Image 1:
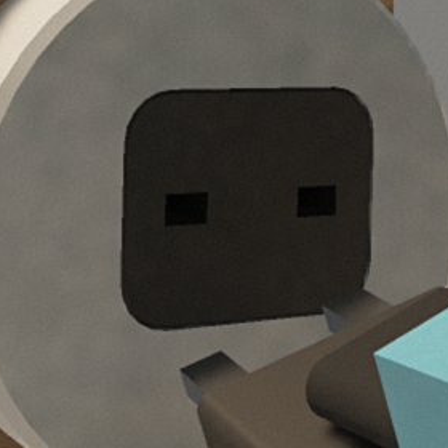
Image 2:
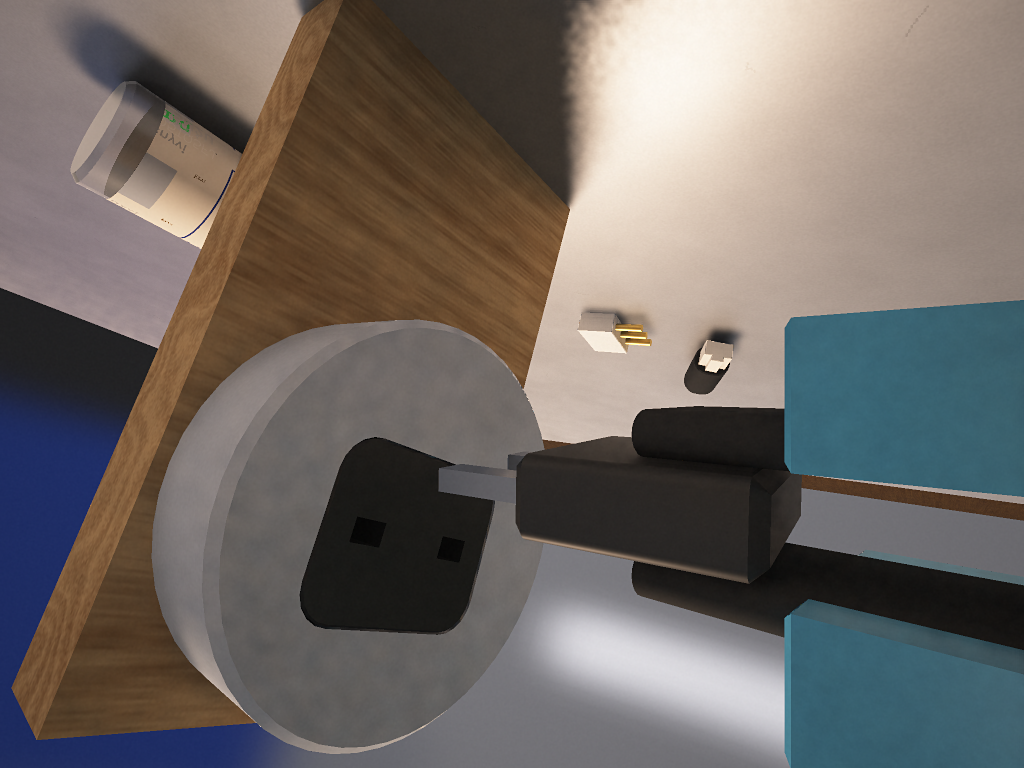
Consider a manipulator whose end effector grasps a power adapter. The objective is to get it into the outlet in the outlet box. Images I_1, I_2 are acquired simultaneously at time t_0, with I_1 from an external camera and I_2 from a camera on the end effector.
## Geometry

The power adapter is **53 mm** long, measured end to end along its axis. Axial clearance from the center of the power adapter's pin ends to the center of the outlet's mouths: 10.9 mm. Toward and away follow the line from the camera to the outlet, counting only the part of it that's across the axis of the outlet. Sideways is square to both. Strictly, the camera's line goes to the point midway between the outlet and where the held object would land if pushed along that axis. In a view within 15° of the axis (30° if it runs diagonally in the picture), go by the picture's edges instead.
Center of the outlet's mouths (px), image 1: [253, 205]
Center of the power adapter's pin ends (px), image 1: [274, 339]
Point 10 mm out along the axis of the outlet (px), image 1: [290, 215]
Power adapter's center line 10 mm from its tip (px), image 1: [305, 361]
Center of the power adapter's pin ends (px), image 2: [484, 468]
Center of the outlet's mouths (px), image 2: [412, 541]
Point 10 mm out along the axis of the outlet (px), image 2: [447, 552]
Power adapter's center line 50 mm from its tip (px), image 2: [762, 504]
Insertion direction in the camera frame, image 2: [-0.75, -0.03, 0.66]
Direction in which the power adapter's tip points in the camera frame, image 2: [-0.84, -0.02, 0.54]
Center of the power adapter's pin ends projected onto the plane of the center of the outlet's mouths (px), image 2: [445, 462]
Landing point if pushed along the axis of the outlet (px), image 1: [234, 322]
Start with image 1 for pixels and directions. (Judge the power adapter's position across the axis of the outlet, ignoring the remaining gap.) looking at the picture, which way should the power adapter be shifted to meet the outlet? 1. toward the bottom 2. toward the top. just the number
2
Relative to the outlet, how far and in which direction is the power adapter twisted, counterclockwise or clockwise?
It's twisted 20° counterclockwise.
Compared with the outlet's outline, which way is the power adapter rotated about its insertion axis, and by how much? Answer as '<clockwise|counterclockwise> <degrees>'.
counterclockwise 20
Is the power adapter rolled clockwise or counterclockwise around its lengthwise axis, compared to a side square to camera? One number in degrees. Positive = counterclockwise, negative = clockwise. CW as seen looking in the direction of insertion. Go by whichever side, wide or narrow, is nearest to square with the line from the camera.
-34
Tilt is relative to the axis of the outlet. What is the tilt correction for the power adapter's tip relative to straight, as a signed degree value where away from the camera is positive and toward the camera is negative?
-6°
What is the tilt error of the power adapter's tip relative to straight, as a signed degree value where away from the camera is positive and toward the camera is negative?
+6°
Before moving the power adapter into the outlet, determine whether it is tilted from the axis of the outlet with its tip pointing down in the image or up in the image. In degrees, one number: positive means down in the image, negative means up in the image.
-6
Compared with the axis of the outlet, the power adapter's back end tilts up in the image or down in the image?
Down
